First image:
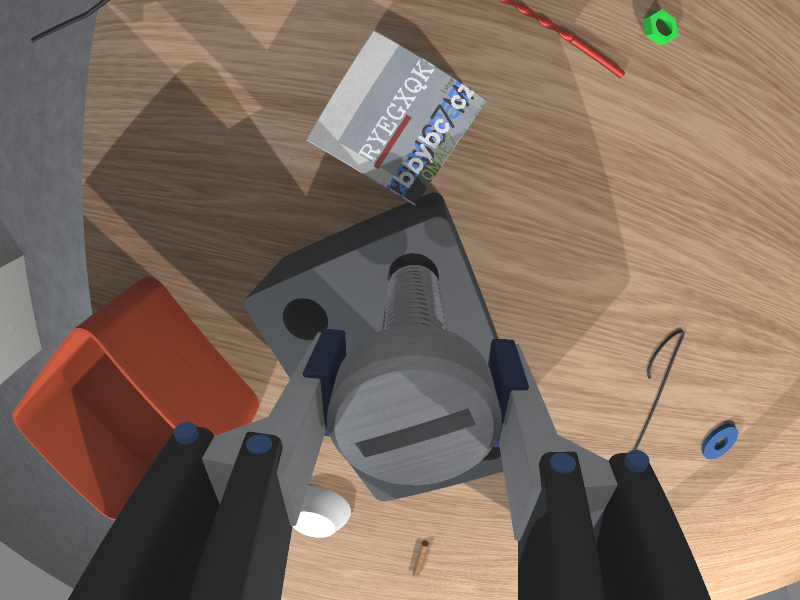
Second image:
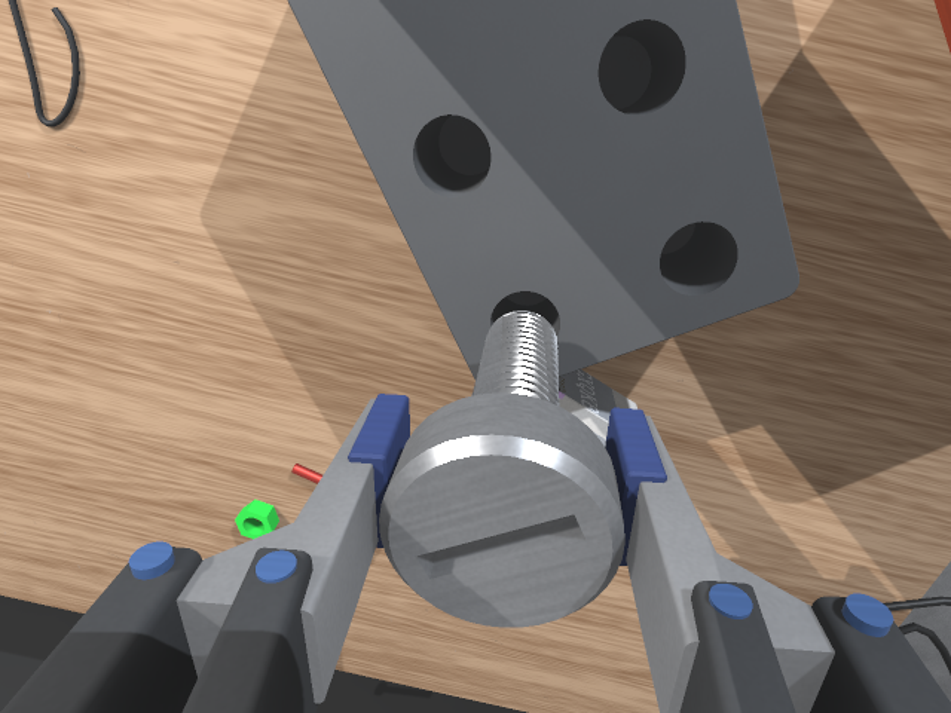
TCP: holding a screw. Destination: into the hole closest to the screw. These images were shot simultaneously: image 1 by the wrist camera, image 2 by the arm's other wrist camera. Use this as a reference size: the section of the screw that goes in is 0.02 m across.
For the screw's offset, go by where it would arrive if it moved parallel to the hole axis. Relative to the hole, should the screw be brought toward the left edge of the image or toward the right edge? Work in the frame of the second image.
It should be brought toward the right edge.
